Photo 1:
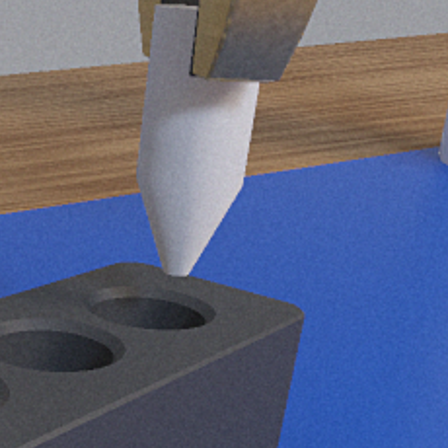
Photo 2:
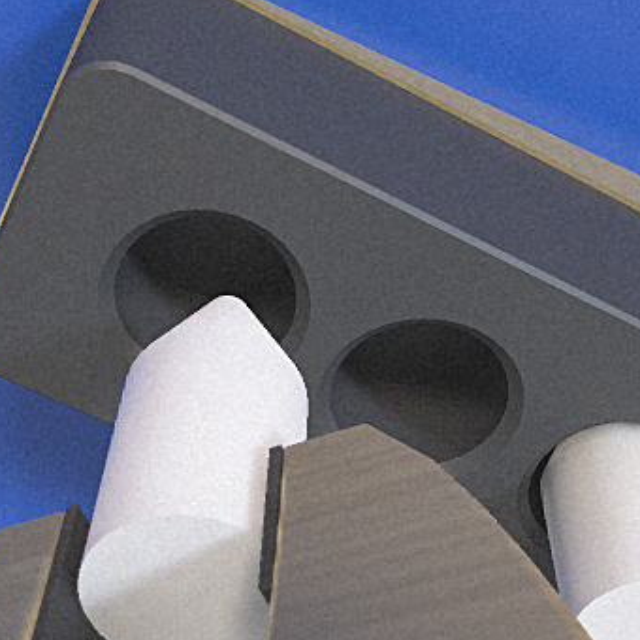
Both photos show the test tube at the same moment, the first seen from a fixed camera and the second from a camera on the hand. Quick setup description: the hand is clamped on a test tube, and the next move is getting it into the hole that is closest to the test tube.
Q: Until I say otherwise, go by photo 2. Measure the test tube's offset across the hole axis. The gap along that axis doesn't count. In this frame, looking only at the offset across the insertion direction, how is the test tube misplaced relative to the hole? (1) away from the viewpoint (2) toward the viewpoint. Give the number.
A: 2
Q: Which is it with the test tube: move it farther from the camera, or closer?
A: Move it farther from the camera, 5 mm.
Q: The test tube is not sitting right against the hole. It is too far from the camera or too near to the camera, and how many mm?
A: Too near to the camera, by 5 mm.
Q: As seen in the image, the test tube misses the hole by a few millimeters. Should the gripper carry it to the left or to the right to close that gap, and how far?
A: To the left, 3 mm
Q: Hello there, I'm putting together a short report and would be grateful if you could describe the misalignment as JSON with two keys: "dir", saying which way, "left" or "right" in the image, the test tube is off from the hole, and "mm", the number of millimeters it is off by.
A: {"dir": "right", "mm": 3}
